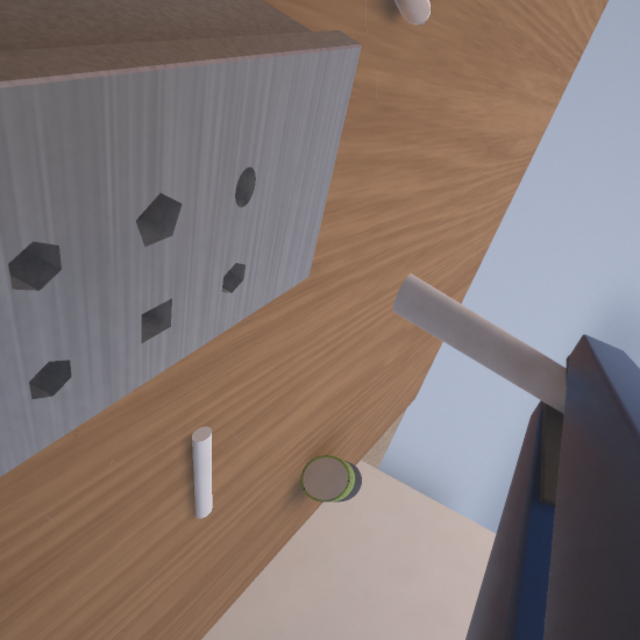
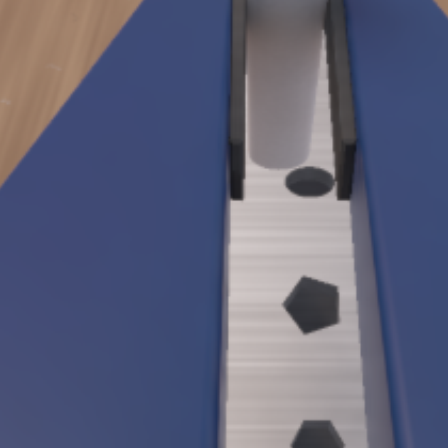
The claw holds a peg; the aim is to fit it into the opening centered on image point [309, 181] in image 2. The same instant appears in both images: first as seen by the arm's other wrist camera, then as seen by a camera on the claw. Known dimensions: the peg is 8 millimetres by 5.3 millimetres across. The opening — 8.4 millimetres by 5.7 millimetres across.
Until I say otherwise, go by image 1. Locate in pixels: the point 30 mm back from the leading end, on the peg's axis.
(550, 382)
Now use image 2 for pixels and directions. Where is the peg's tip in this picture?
(278, 151)
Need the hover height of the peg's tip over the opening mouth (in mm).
38.0 mm
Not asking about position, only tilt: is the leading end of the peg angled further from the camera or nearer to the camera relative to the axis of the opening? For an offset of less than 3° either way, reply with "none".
none
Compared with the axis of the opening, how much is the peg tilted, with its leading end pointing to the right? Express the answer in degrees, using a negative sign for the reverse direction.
0
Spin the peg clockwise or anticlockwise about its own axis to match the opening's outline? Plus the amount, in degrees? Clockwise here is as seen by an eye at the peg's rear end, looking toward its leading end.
0°
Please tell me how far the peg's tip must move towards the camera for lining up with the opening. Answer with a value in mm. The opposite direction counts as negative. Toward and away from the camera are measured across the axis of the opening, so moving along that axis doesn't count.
-13.2
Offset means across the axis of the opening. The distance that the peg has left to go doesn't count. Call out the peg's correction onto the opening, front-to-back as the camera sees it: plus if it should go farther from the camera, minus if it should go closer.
+13.2 mm
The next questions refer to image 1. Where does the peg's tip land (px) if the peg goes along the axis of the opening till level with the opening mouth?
(199, 174)
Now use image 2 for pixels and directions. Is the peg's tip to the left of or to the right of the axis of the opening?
left
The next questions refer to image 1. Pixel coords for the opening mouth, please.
(245, 187)
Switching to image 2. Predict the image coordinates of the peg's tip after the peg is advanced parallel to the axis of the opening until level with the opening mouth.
(274, 254)
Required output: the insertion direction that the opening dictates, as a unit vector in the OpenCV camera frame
[0.00, 0.53, 0.85]
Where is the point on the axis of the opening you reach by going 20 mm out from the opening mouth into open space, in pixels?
(315, 127)
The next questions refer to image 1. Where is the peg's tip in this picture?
(402, 293)
